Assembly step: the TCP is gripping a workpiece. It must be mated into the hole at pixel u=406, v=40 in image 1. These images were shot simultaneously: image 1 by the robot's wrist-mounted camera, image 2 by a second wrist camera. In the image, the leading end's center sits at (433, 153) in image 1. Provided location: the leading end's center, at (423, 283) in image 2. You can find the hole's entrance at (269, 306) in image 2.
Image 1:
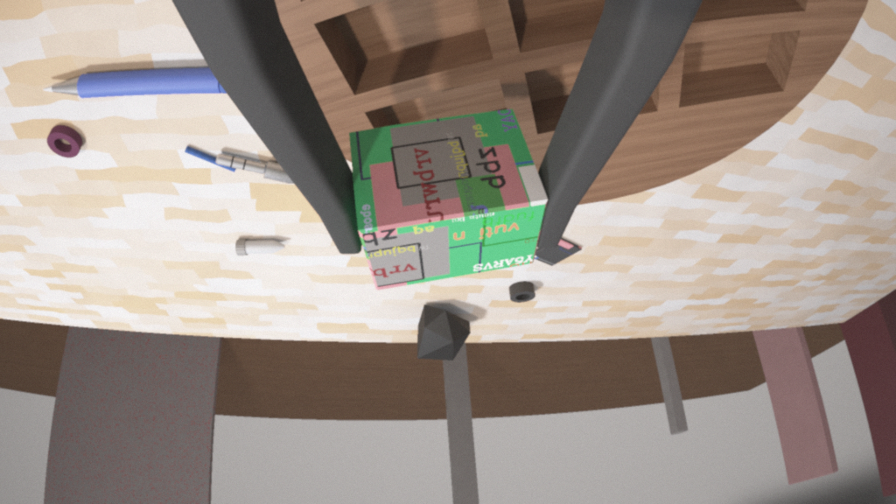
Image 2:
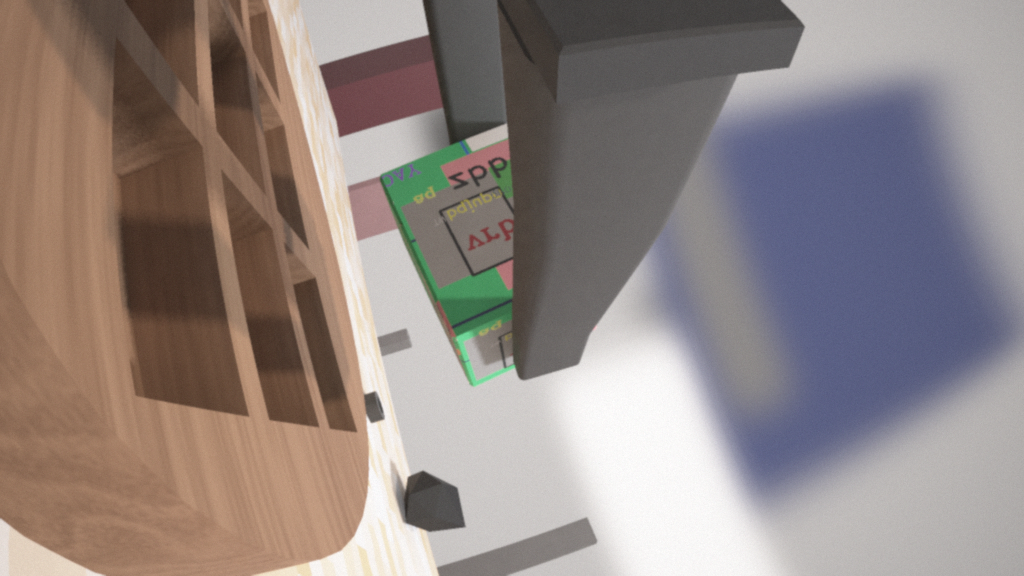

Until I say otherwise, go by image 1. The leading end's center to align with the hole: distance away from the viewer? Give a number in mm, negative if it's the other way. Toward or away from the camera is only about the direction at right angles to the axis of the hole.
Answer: -24

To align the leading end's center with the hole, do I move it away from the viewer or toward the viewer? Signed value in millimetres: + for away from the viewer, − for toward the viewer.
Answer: -24

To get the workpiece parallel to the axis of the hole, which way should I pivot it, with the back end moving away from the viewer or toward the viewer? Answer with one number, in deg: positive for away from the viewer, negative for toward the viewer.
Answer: 2

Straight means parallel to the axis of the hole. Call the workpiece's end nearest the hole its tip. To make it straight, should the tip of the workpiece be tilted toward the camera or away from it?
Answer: The tip should be tilted 2° toward the camera.

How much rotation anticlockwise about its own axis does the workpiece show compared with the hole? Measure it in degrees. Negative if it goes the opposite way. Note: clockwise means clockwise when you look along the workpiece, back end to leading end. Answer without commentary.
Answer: -15

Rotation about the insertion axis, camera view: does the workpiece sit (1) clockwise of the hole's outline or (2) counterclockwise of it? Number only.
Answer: 1

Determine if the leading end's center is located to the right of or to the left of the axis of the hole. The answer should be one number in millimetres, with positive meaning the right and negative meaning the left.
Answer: 8

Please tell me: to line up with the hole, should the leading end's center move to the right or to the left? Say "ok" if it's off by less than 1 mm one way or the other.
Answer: left

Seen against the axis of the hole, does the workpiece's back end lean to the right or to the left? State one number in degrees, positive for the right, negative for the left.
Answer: 7

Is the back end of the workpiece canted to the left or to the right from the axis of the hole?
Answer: right
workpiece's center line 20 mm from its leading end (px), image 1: (443, 195)
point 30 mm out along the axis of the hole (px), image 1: (407, 90)
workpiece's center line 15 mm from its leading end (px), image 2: (471, 262)
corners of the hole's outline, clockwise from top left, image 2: (220, 168), (272, 228), (319, 427), (269, 420)
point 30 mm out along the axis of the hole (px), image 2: (381, 271)
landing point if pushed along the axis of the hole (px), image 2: (296, 322)
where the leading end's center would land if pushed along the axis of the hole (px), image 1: (429, 84)
